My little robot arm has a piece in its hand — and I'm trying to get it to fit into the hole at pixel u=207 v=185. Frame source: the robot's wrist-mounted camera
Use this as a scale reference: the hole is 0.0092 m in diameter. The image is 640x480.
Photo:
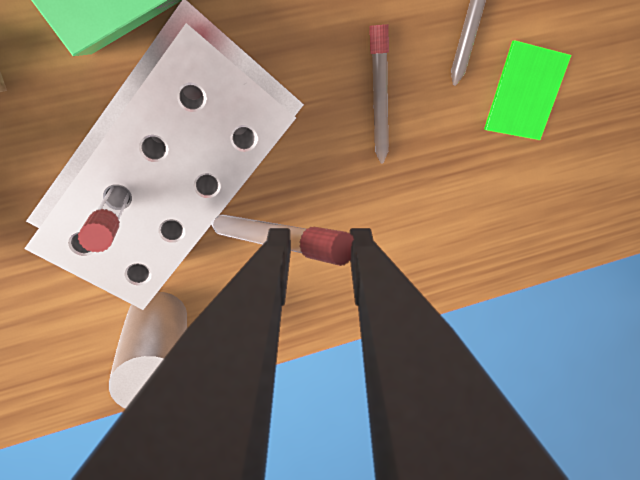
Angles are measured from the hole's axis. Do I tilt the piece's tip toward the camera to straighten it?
Yes.
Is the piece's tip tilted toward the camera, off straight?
No.
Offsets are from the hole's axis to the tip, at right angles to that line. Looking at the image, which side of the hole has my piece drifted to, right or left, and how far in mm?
Right, 1.6 mm
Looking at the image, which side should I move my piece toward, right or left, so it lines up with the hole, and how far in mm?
Left, 1.6 mm
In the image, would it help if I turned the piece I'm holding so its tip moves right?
Yes
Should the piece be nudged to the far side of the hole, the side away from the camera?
No
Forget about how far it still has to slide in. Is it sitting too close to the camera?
No
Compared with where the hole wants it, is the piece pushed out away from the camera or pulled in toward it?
Pushed out
